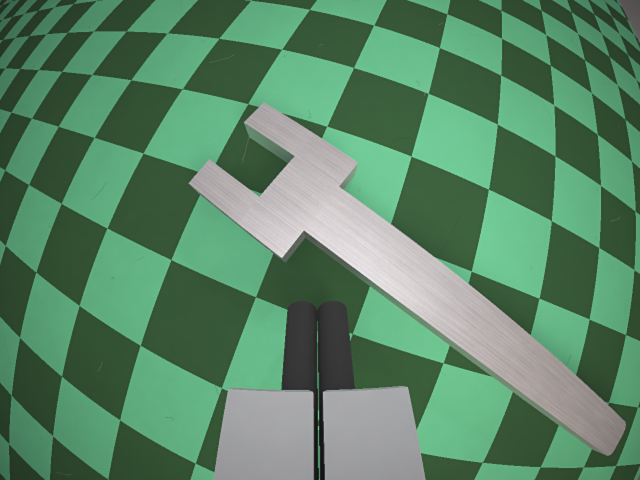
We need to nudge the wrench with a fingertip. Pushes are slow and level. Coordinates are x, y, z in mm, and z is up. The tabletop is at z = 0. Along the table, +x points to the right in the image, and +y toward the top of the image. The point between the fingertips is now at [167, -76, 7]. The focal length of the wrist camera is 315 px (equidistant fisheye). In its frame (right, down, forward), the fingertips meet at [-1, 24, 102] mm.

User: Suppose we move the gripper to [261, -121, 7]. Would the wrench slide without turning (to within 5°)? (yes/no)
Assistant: yes

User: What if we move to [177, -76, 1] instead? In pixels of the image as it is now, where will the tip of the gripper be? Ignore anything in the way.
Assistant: [343, 312]

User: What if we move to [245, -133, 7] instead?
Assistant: [514, 439]

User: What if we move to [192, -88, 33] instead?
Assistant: [412, 359]

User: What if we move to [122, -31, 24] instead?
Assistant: [179, 169]

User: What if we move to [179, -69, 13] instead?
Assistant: [354, 289]
